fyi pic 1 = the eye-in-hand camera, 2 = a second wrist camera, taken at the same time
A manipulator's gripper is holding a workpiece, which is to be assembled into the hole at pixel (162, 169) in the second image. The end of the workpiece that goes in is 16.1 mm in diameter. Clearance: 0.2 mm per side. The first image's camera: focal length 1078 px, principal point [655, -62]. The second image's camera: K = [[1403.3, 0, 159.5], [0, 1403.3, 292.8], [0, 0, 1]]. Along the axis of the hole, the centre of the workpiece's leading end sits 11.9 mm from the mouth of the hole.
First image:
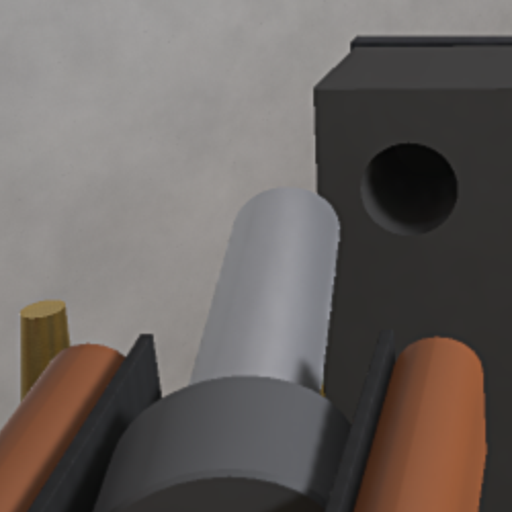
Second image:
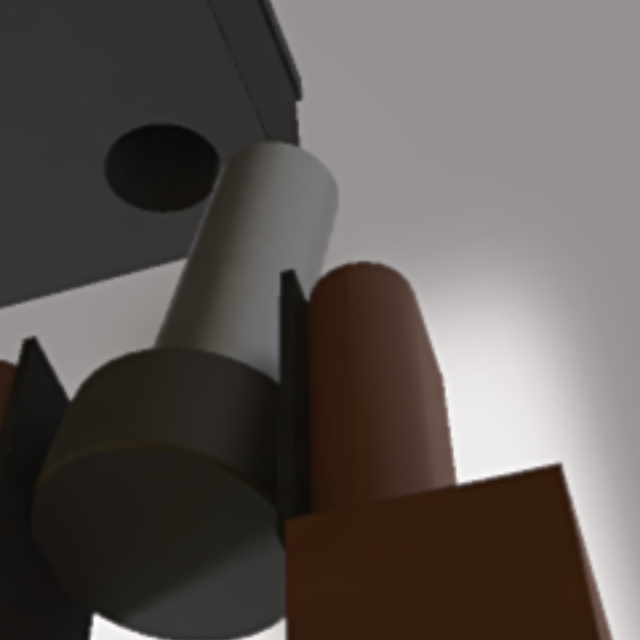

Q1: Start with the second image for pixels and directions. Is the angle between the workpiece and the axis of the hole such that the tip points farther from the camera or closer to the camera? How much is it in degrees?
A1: Farther, 9°
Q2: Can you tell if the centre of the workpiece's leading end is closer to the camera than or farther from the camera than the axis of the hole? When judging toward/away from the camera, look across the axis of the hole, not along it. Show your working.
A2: The second image: tip at [280, 187], hole at [162, 169]
The first image: tip at [287, 224], hole at [409, 189]
Let g be the gap along the axis, d the offset away from the second image's camera, and s the offset to the right in the second image
s ≈ 15.9 mm
In the second image it looks 2.1 mm out along the axis: 0.65 g + 0.76 d - 0.05 s = 2.1
In the first image it looks 12.7 mm out along the axis: 0.38 g - 0.91 d + 0.14 s = 12.7
Solving: g = 12.0 mm, d = -6.5 mm
Answer: Closer
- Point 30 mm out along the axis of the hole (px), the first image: [371, 263]
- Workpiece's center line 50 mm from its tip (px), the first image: [240, 467]
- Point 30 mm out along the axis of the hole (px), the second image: [159, 325]
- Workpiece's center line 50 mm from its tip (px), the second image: [197, 446]
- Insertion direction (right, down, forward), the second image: [0.01, -0.72, 0.70]
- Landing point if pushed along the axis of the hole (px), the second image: [275, 129]
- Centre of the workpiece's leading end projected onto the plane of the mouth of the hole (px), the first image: [308, 197]
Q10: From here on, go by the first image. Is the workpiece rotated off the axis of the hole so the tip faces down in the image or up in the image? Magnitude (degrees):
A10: Up, 12°
